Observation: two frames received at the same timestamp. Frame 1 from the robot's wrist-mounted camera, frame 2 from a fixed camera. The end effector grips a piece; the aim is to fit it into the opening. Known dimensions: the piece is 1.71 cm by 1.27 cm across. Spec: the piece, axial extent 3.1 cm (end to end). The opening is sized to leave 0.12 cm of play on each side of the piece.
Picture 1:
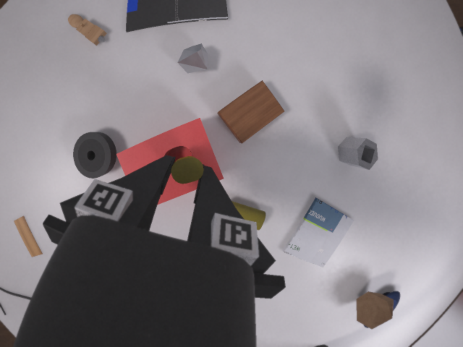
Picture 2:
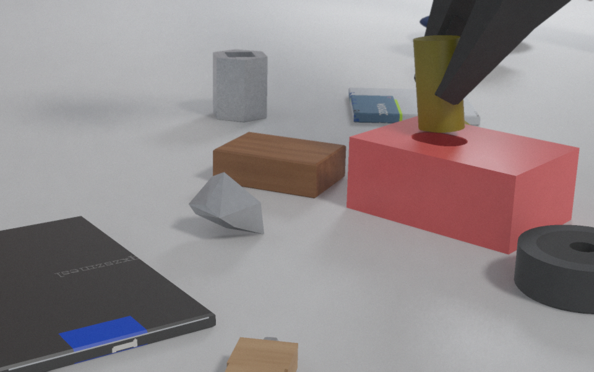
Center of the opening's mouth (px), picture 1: (178, 158)
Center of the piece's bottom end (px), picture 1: (186, 166)
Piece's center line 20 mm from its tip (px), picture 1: (187, 168)
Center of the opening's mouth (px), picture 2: (439, 138)
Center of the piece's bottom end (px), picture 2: (441, 127)
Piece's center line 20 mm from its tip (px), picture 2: (438, 70)
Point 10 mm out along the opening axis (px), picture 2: (441, 110)
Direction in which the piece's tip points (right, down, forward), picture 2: [0.09, 0.96, 0.26]
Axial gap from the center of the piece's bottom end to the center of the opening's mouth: 1.9 mm
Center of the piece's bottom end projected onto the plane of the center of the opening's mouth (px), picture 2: (441, 133)
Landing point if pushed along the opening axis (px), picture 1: (186, 166)
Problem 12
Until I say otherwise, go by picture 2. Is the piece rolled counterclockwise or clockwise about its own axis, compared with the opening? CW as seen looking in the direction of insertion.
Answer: Clockwise
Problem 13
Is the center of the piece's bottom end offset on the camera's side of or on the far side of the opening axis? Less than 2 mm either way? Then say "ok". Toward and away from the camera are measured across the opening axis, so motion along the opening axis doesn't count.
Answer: Far side
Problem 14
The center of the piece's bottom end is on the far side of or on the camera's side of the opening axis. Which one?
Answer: Far side
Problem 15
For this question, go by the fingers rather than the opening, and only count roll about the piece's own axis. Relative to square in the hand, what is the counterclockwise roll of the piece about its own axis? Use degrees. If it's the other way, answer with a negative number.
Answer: 29
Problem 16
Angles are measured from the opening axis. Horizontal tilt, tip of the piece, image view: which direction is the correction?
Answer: Left
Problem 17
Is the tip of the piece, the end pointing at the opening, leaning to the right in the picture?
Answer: Yes
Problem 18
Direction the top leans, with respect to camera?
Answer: Away from the camera.
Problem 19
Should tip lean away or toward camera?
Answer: away
